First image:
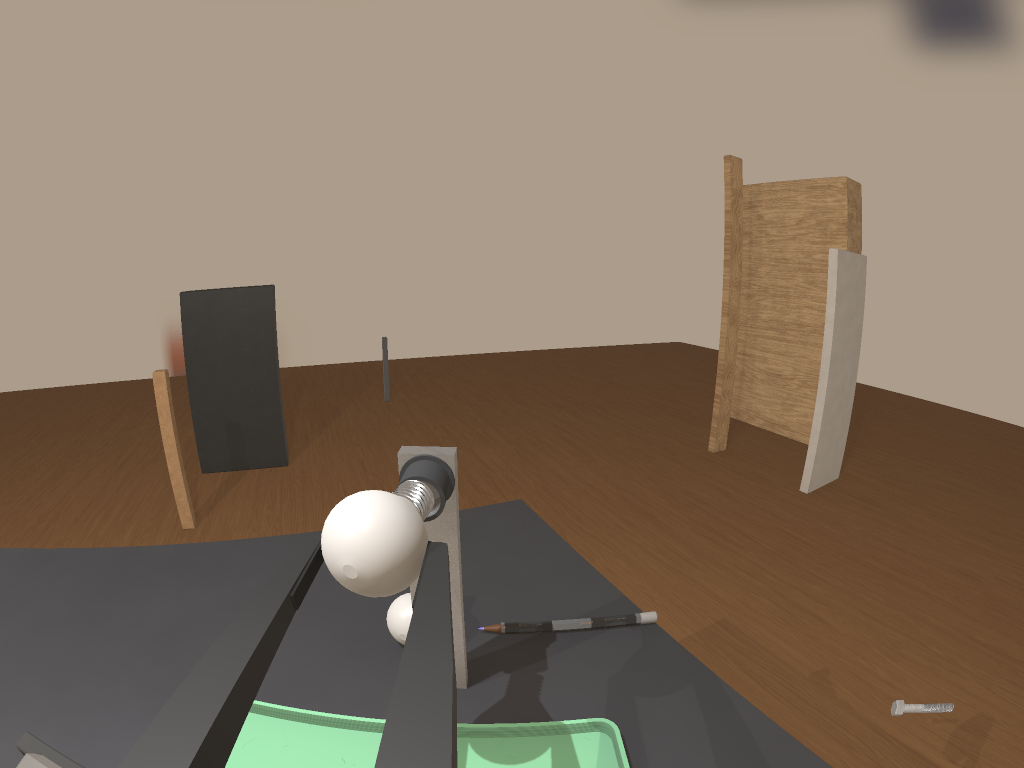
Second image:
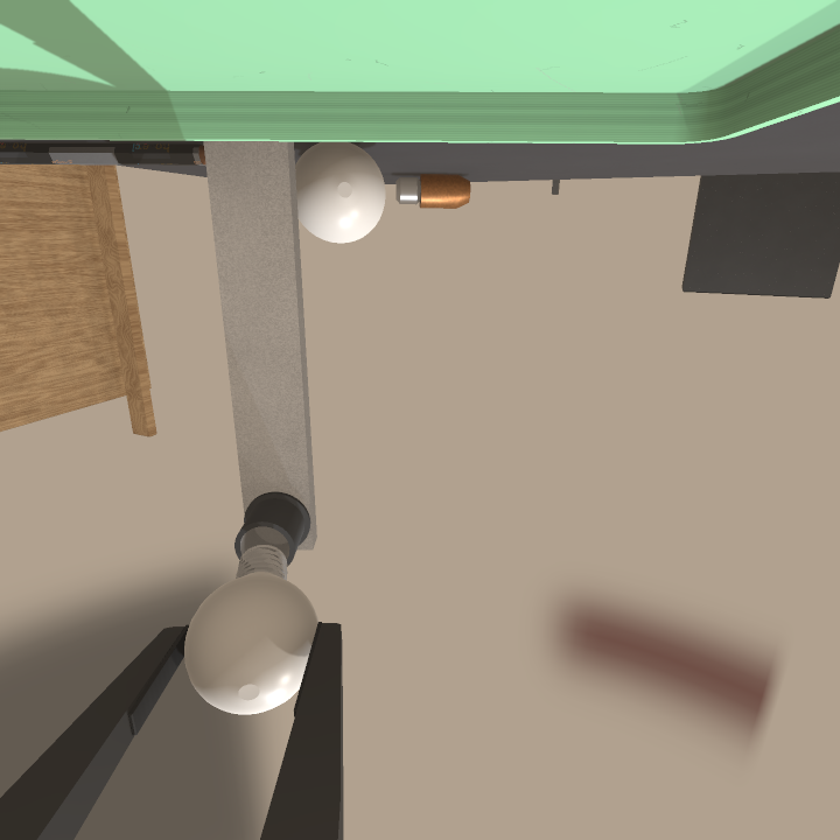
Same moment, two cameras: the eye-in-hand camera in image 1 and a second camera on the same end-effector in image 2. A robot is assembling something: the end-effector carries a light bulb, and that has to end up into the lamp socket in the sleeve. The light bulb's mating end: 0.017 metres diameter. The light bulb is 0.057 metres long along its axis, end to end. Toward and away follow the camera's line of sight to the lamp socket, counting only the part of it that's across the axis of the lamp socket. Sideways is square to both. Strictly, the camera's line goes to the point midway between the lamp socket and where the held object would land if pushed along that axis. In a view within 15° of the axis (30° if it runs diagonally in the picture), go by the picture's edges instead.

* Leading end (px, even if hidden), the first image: [416, 497]
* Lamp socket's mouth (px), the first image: [419, 499]
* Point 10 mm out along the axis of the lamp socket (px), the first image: [415, 510]
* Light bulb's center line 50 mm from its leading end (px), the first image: [360, 560]
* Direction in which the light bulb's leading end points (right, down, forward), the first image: [0.19, -0.19, 0.96]
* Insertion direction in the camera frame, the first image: [-0.01, -0.21, 0.98]
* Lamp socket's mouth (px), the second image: [264, 548]
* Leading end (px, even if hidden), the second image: [263, 563]
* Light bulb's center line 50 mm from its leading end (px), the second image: [251, 670]
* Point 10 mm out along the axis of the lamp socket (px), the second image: [257, 564]
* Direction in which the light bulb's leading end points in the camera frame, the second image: [-0.20, -0.34, 0.92]
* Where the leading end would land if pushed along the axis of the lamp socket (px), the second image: [266, 556]
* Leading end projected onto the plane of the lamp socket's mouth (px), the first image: [418, 492]

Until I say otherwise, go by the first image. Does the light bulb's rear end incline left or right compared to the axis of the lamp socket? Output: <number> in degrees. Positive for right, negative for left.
-11

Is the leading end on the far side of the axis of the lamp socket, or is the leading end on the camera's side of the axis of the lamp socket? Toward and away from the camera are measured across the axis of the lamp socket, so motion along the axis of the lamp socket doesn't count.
Camera's side

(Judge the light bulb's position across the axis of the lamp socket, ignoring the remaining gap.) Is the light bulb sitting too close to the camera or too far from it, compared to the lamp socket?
Too close

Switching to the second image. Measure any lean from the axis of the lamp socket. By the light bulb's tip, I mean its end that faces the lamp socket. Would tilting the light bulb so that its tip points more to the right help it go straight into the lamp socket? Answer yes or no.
yes
